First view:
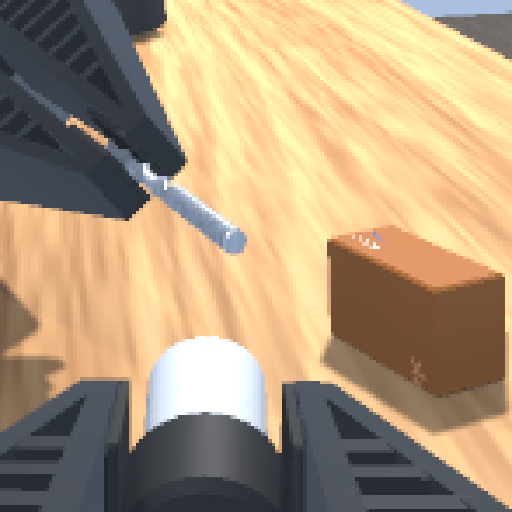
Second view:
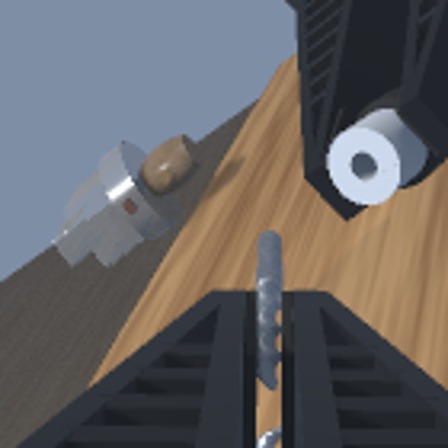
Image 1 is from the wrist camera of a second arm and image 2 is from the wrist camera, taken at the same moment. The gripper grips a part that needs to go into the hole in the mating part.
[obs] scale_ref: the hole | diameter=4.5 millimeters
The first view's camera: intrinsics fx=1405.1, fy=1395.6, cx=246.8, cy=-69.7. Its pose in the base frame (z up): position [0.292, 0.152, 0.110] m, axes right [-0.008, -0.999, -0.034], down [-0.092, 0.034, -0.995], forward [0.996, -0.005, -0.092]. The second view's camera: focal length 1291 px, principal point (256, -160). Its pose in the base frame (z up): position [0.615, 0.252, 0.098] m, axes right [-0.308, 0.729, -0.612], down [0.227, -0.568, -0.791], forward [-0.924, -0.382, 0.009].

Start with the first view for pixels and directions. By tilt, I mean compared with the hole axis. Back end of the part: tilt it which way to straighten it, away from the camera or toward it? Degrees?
Toward the camera, 12°
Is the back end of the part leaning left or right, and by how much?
Left, 23°
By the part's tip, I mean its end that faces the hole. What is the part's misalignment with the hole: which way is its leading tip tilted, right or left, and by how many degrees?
Right, 23 degrees
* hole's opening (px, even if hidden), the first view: (206, 387)
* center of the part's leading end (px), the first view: (235, 242)
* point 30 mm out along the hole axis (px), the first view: (209, 238)
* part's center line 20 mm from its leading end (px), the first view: (178, 199)
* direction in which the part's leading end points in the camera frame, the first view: [0.40, 0.10, -0.91]
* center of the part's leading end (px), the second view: (269, 241)
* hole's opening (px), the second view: (363, 166)
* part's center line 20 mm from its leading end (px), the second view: (269, 286)
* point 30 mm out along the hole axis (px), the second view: (284, 225)
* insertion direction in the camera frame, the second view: [0.44, -0.04, 0.90]
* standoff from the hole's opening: 30.1 mm
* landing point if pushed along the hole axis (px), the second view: (350, 180)
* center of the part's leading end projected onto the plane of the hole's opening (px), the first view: (238, 392)
